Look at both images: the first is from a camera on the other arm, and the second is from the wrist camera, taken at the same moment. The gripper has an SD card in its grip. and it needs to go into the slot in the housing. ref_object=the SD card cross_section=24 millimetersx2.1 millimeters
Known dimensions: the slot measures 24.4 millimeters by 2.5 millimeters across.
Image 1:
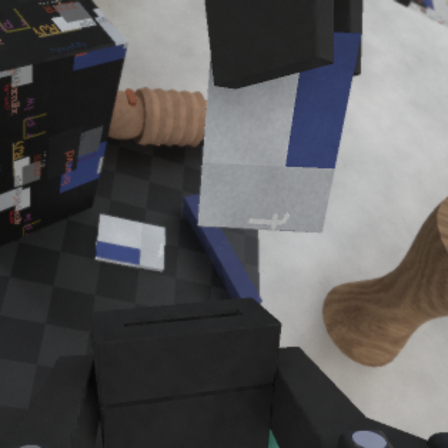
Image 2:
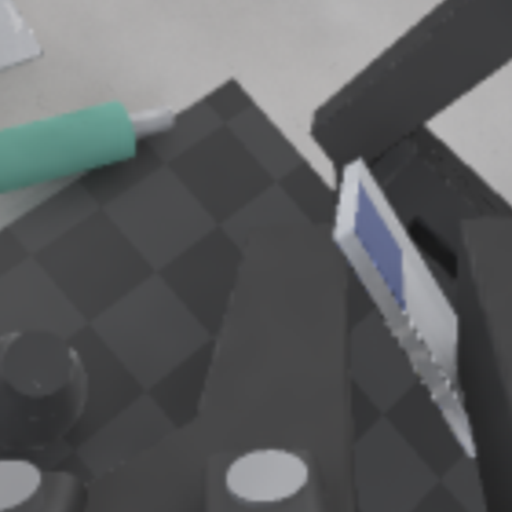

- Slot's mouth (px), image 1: (182, 317)
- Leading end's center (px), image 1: (258, 228)
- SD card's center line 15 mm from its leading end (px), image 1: (270, 145)
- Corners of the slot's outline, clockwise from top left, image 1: (123, 320), (235, 309), (239, 314), (124, 325)
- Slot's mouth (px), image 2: (475, 286)
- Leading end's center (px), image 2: (405, 249)
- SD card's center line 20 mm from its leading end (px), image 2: (409, 303)
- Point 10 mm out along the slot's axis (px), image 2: (485, 313)
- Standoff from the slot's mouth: 17.5 mm
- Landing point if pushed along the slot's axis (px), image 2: (396, 209)
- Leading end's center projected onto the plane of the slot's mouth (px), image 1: (252, 311)
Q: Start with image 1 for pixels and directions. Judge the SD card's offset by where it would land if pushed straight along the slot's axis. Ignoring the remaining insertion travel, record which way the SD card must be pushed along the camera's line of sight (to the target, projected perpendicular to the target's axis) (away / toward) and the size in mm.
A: Toward, 4.4 mm
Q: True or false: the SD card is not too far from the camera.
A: False
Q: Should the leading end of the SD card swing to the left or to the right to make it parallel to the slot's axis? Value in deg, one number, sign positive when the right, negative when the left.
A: 3.4
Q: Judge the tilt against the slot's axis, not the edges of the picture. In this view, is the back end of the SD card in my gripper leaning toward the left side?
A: No
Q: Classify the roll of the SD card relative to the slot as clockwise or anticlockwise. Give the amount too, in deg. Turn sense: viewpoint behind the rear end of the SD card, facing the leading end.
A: Clockwise, 15.9°
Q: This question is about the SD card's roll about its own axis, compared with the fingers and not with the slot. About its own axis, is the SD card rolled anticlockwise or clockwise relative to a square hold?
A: Anticlockwise
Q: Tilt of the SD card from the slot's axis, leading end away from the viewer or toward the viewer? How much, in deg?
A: Toward, 1.3°
